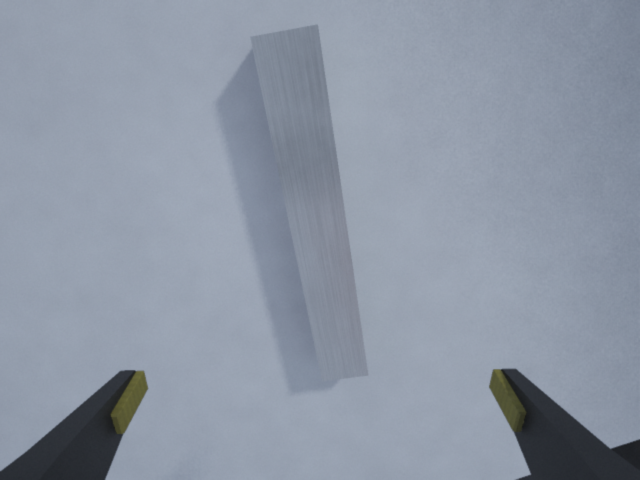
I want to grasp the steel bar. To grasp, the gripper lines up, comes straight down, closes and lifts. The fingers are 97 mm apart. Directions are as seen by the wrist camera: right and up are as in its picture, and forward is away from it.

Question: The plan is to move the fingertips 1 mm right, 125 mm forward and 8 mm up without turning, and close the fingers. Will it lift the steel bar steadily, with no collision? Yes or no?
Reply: No

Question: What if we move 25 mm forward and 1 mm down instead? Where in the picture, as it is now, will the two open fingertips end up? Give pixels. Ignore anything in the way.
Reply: [179, 356] and [457, 355]

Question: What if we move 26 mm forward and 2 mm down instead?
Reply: [180, 358] and [457, 356]
